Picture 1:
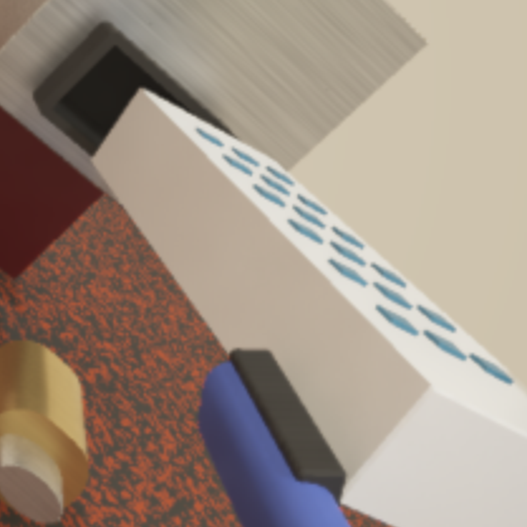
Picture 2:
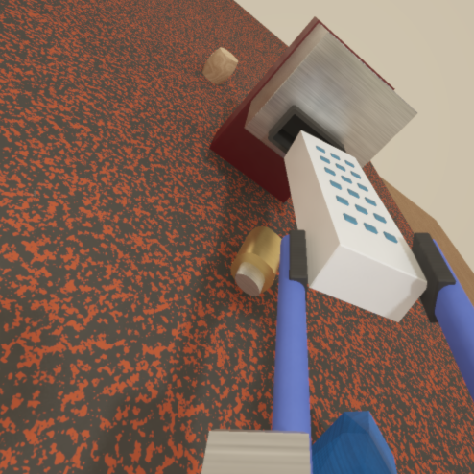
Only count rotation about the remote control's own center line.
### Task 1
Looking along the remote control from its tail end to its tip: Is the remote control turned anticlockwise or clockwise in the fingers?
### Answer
Clockwise

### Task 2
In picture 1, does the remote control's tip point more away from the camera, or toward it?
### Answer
Away

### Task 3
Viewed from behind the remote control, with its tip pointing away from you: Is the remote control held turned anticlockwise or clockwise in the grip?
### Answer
Clockwise
